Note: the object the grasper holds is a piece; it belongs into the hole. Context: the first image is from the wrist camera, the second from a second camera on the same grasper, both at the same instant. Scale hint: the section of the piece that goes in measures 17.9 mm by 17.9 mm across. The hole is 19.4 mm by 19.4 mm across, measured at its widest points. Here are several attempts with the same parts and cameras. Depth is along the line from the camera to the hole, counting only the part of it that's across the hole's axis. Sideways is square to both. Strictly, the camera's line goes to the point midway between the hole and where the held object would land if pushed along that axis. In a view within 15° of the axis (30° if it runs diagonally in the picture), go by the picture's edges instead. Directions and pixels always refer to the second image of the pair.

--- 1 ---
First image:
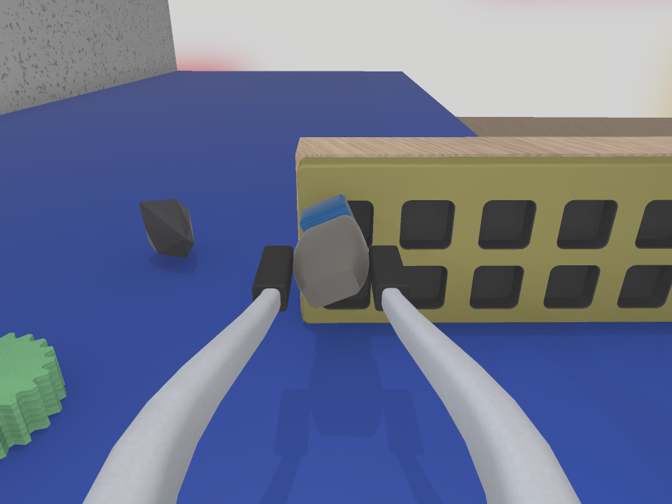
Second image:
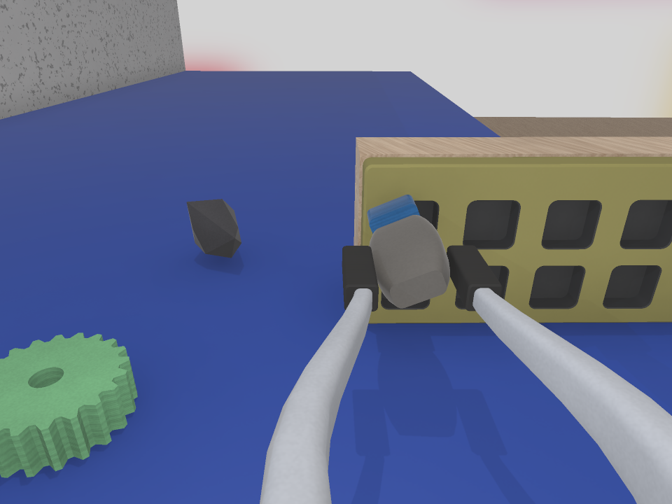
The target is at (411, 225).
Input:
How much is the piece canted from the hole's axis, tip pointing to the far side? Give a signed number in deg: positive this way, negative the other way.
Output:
0
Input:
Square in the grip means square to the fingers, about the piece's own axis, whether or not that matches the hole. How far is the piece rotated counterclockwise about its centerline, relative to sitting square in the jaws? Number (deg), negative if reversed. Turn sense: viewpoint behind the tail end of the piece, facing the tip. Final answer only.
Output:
23

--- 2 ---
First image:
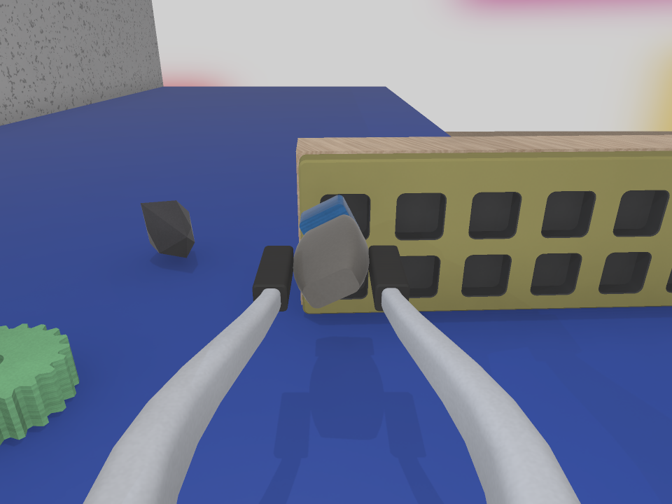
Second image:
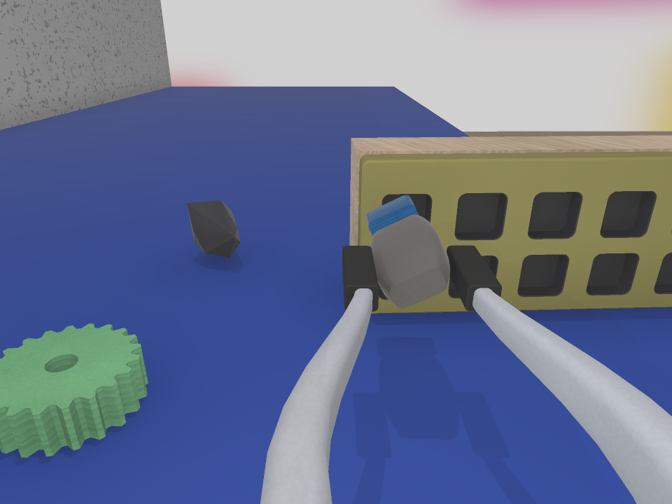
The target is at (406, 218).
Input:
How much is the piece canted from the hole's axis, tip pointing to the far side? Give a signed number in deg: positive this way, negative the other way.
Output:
0
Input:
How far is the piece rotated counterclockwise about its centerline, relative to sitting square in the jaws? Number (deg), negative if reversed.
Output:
27

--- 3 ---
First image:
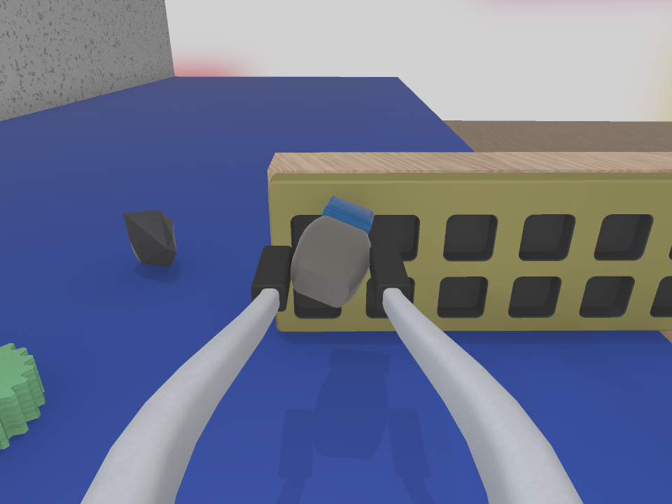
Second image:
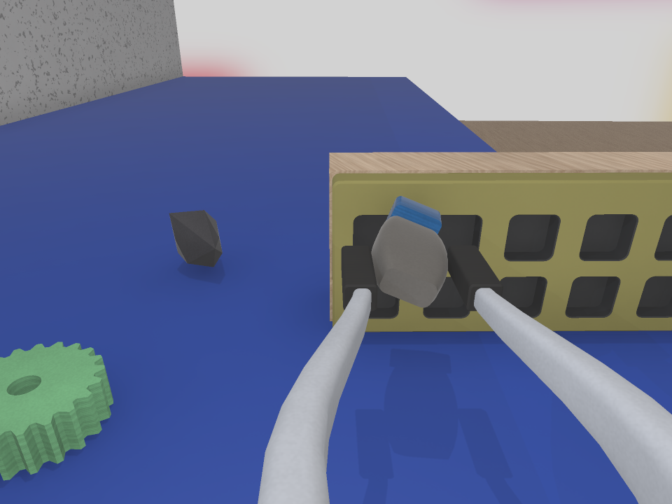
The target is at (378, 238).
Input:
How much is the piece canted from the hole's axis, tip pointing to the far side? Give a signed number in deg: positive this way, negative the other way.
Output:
3
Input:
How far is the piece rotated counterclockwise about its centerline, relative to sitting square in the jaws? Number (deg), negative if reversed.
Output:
-20

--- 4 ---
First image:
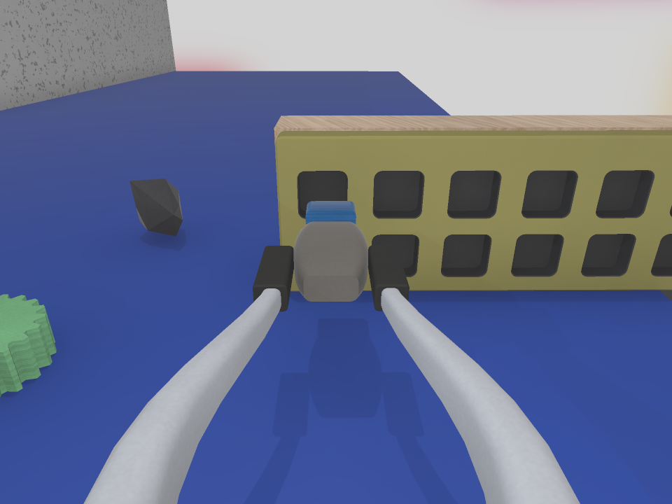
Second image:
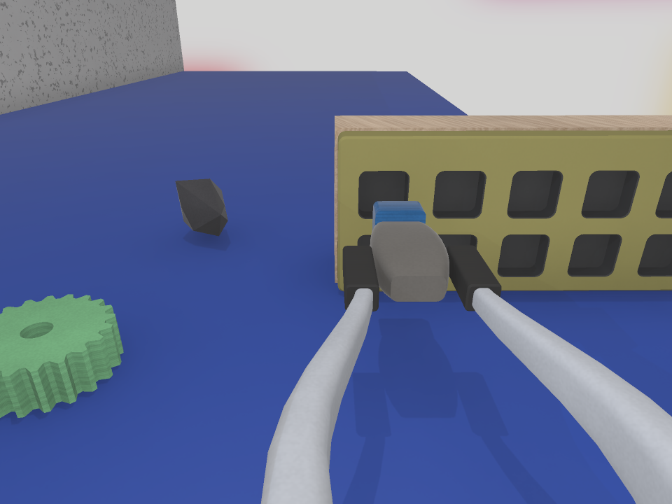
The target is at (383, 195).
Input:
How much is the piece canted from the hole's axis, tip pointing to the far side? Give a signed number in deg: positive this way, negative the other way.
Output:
0
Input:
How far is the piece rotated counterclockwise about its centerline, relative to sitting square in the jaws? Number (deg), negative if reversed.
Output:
0

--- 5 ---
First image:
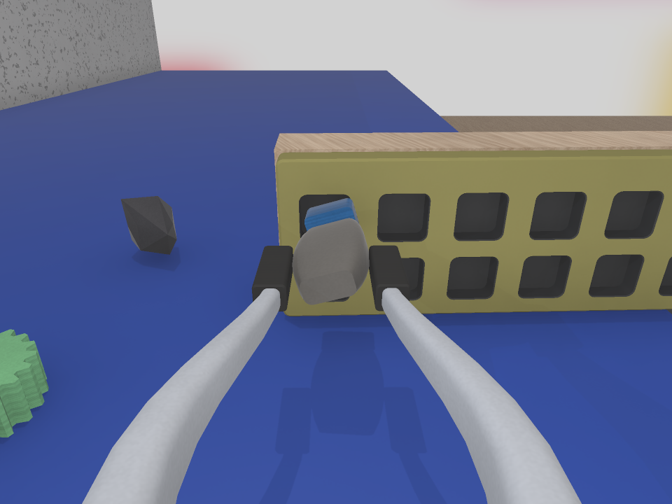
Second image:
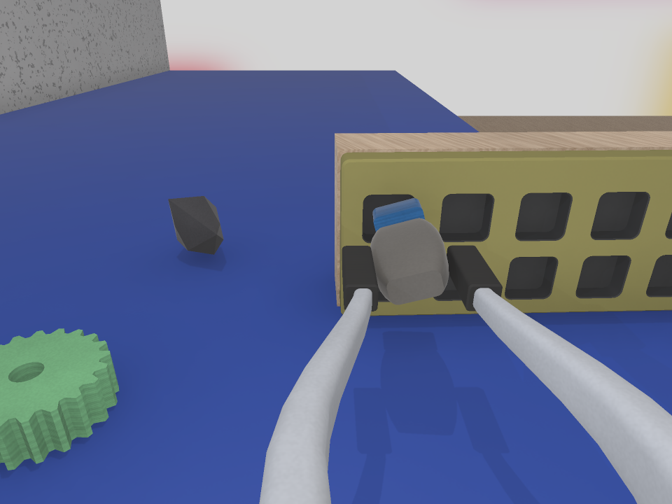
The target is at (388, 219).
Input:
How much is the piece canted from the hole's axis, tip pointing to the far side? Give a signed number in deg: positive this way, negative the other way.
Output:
3
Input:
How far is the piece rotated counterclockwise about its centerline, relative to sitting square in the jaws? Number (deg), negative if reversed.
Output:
16
